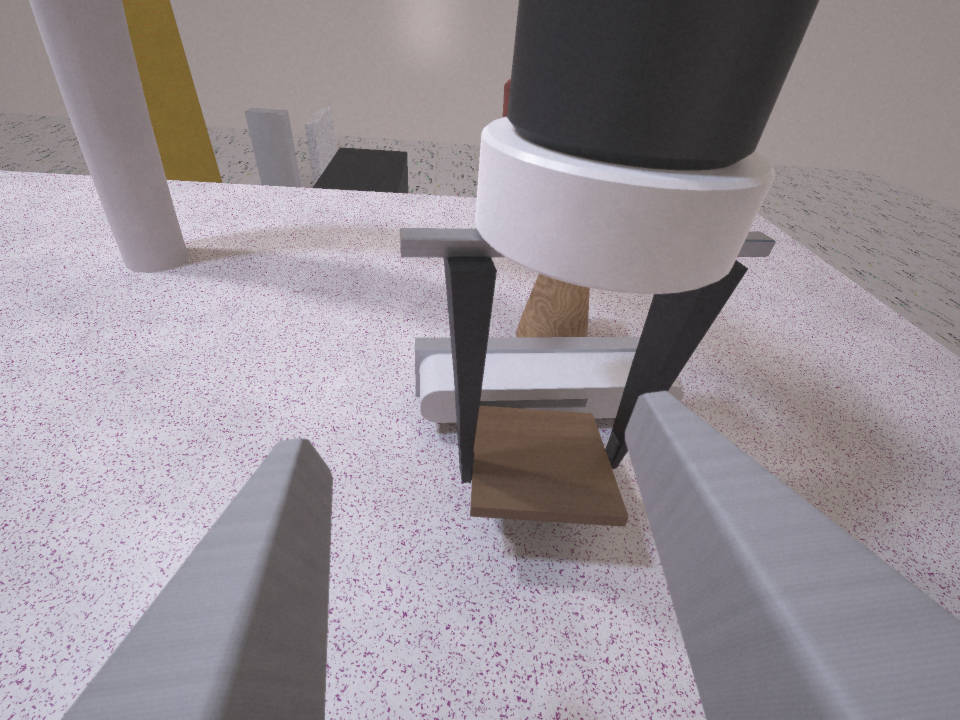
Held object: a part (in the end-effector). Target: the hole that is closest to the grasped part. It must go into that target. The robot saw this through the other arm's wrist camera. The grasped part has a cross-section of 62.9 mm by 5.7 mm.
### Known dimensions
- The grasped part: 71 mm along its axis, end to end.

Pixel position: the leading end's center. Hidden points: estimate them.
(533, 413)
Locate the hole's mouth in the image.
(531, 404)
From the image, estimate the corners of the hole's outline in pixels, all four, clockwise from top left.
(474, 401), (587, 398), (585, 407), (473, 410)
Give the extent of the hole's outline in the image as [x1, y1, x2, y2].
[473, 398, 587, 410]
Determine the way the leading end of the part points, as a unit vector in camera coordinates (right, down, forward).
[0.03, -0.48, 0.88]
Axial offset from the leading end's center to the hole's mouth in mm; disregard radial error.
7.2 mm
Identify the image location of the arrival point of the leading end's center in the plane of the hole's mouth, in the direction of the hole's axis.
(531, 403)
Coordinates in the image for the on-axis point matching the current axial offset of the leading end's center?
(533, 413)
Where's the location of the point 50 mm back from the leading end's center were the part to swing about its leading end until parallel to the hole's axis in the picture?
(555, 494)
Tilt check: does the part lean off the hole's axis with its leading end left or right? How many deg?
right, 4°
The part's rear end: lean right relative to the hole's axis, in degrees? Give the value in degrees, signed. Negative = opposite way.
-4
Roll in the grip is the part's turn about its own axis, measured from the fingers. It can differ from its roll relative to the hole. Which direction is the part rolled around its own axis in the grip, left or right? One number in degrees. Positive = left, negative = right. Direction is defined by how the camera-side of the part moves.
-1
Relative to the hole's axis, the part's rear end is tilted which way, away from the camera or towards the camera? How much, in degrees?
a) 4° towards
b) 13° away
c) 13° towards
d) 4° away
c
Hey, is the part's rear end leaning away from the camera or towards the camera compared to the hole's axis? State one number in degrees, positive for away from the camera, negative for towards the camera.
-13
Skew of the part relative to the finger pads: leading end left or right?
right
